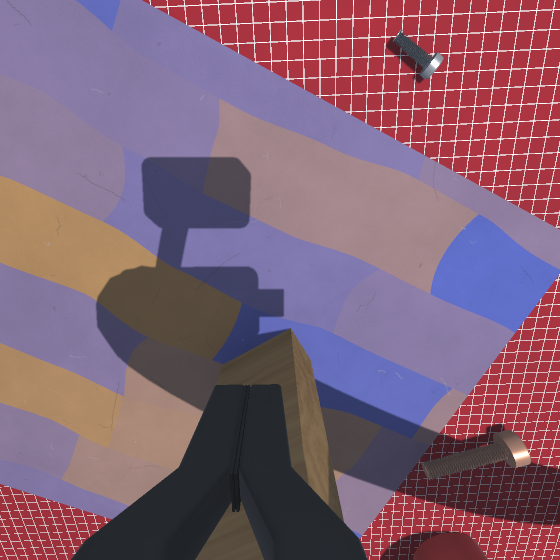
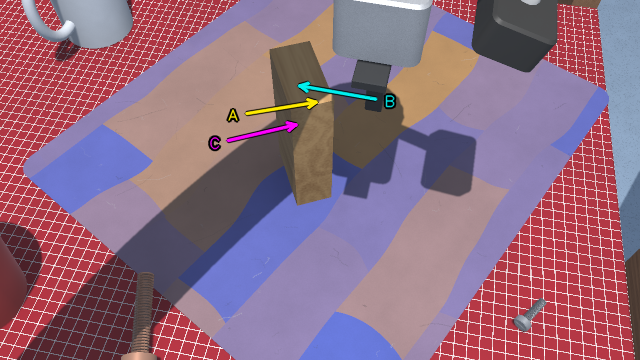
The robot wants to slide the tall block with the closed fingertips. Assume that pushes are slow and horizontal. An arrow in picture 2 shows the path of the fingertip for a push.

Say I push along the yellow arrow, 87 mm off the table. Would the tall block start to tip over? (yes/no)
yes

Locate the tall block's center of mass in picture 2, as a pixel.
[302, 129]
